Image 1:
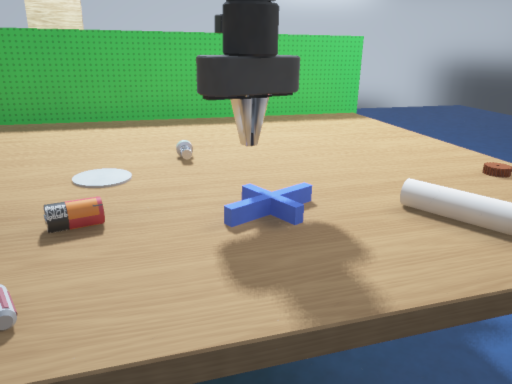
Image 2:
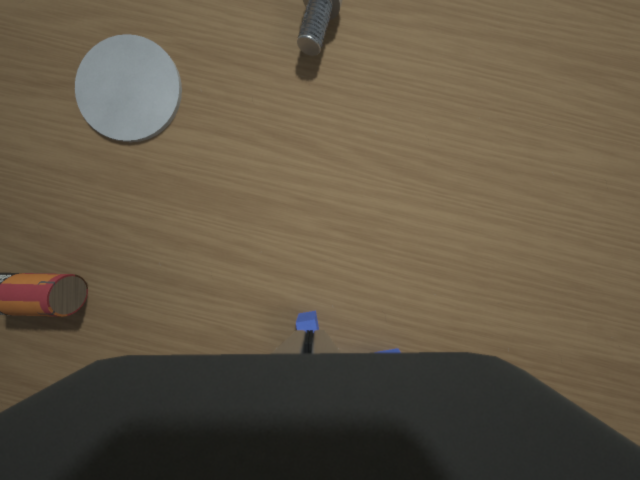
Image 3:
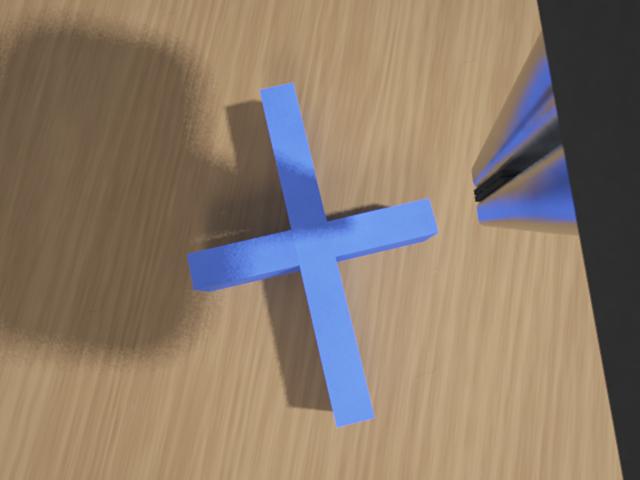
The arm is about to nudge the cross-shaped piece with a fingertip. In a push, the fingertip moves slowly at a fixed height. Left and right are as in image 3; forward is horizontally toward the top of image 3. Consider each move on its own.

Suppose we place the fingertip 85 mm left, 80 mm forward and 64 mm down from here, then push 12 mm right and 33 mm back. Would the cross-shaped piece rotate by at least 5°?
No.

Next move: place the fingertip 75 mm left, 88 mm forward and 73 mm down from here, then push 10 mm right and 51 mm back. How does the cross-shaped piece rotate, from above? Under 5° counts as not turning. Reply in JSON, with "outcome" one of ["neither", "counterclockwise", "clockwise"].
{"outcome": "neither"}

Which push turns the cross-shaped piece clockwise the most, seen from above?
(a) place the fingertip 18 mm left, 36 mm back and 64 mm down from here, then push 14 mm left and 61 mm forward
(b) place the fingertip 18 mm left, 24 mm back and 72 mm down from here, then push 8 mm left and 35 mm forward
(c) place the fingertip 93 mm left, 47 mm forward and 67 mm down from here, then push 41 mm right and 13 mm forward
(c)

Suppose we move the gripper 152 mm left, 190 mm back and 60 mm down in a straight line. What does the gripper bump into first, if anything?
The rod

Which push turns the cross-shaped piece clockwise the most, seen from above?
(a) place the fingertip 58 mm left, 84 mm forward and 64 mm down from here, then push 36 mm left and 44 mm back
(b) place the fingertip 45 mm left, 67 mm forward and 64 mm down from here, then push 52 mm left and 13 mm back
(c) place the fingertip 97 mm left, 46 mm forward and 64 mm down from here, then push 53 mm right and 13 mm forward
(c)
